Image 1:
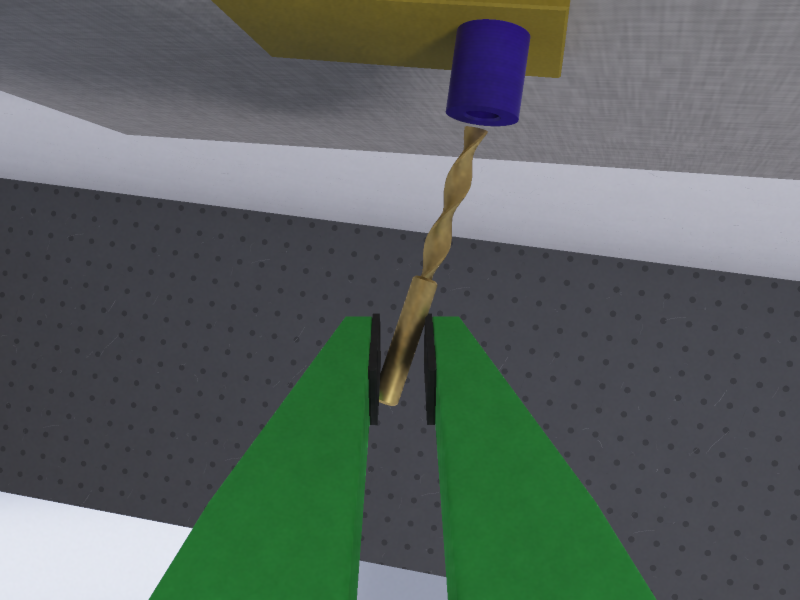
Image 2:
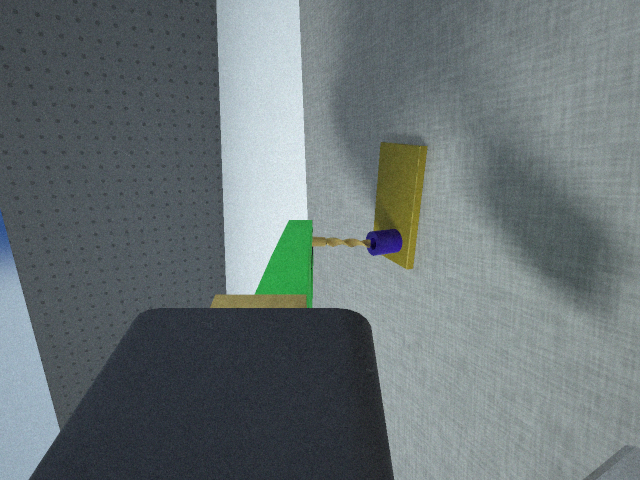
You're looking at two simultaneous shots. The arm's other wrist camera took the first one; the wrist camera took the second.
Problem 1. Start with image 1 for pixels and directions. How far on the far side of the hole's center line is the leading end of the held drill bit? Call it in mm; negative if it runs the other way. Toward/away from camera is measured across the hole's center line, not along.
-1.0
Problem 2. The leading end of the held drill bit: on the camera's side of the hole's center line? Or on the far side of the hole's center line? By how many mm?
Camera's side, 1.0 mm
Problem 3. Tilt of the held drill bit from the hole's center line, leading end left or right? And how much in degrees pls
Right, 10°
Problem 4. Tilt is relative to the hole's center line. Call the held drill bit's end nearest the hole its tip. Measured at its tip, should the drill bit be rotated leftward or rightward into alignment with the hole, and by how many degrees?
Leftward, 10°
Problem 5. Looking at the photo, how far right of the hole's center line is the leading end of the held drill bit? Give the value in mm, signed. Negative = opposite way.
-0.8
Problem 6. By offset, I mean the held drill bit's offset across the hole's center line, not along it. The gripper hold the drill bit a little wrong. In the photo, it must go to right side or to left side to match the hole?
Right side
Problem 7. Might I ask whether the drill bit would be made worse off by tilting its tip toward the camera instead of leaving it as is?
No
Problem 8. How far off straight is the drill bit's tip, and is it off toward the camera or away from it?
4°, away from the camera
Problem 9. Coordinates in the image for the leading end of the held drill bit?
(476, 129)
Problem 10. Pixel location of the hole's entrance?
(481, 116)
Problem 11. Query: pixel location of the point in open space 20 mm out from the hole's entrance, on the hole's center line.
(469, 207)
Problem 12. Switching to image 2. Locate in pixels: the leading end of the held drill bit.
(369, 243)
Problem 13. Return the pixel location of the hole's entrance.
(372, 243)
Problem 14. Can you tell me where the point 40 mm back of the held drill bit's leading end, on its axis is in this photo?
(315, 241)
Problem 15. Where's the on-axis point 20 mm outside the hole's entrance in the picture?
(345, 247)
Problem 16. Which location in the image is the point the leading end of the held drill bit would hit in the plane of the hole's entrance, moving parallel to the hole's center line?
(373, 243)
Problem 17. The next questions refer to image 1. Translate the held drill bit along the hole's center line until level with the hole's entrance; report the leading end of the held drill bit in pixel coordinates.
(478, 114)
